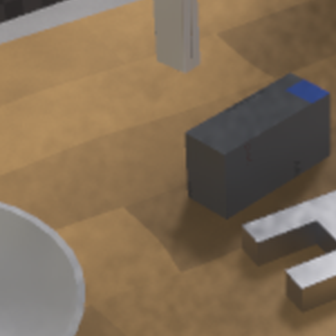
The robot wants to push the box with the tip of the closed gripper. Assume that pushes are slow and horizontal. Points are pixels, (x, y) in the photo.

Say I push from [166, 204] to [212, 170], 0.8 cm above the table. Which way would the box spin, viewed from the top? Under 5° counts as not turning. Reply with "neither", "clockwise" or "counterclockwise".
clockwise
